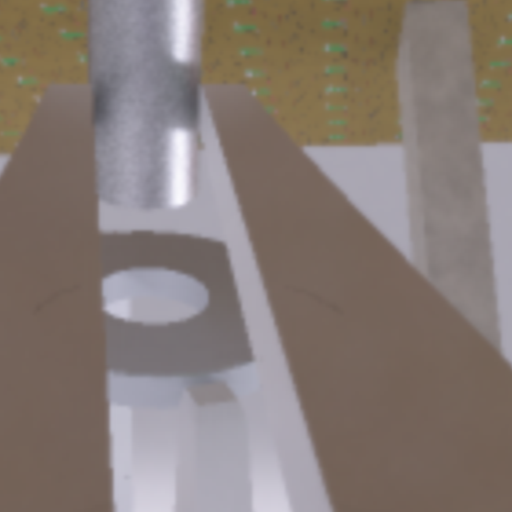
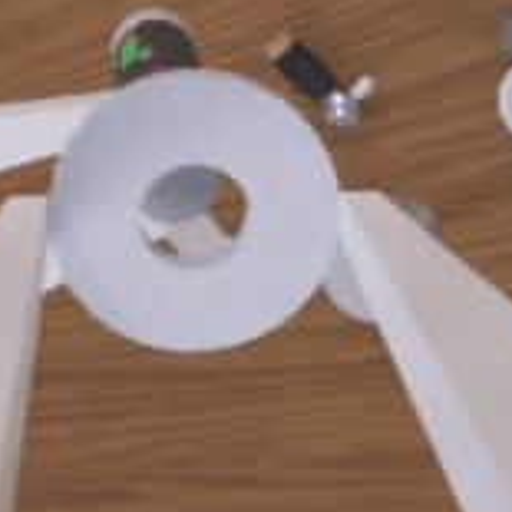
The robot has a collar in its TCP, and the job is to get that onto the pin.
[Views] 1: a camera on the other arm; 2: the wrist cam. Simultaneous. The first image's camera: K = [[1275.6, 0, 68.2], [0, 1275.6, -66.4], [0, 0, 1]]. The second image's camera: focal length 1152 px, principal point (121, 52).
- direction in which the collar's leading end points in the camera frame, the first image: [0.00, -0.98, -0.20]
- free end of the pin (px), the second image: (172, 180)
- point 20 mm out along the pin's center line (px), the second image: (180, 229)

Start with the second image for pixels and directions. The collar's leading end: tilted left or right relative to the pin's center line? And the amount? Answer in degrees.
0°
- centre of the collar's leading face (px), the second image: (192, 206)
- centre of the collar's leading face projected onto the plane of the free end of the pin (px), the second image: (185, 167)
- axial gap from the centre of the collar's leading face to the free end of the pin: 17 mm

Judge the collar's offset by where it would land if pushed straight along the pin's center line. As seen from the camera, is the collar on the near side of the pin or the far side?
near
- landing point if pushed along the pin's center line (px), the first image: (153, 179)
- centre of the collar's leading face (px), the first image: (151, 294)

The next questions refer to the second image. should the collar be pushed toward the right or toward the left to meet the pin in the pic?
toward the left

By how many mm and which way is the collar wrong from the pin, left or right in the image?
2 mm right
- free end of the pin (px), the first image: (143, 186)
